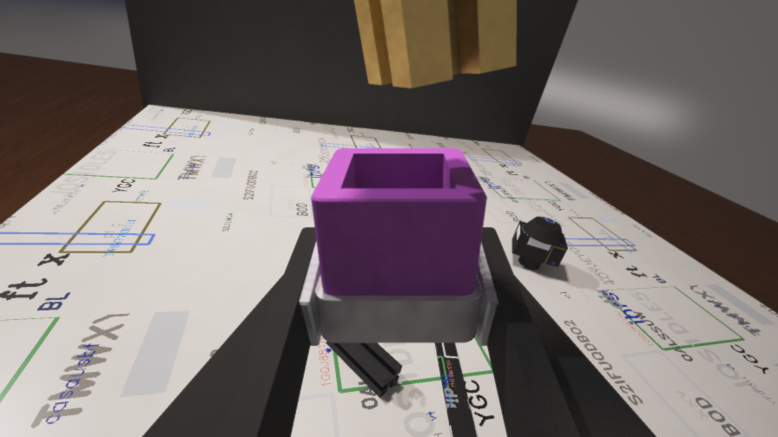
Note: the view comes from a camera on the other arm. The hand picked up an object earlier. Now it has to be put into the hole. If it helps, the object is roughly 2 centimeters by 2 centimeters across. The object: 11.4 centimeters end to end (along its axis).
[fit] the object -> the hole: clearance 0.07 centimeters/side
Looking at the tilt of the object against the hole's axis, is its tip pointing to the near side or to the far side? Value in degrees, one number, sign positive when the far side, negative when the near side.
0

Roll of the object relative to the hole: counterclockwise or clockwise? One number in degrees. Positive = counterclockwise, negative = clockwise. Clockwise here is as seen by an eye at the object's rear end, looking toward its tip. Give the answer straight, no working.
+24

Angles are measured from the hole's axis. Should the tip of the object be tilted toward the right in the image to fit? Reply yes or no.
no

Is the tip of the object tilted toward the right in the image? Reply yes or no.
yes

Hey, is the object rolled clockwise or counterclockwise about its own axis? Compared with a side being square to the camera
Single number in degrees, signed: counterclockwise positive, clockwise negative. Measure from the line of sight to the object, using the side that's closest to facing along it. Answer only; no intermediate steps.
+29
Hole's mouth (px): (398, 168)
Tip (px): (436, 75)
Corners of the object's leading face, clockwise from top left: (368, 83), (453, 66), (516, 65), (411, 88)
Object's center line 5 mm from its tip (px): (433, 45)
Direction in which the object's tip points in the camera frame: [0.15, 0.88, 0.45]

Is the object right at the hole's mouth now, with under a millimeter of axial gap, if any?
No
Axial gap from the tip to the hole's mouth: 18.2 mm
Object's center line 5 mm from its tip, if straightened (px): (437, 45)
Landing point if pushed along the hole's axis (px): (431, 168)
